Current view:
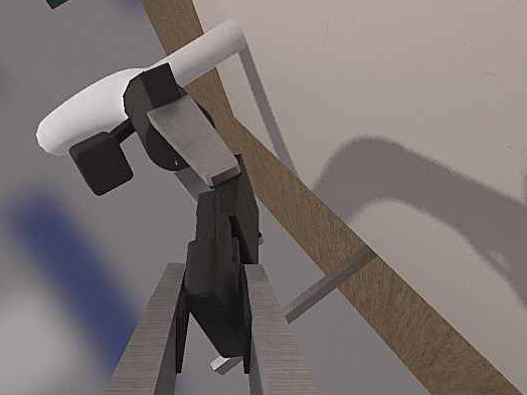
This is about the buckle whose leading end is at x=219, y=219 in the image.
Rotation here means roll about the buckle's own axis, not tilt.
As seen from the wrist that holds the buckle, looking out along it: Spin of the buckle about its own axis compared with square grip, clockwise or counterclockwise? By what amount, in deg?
counterclockwise, 19 degrees
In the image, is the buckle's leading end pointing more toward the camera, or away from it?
away
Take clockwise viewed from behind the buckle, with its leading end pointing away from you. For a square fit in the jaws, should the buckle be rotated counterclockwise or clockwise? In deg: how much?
clockwise, 19 degrees
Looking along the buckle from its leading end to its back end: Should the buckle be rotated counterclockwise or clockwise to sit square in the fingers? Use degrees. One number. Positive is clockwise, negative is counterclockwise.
-19
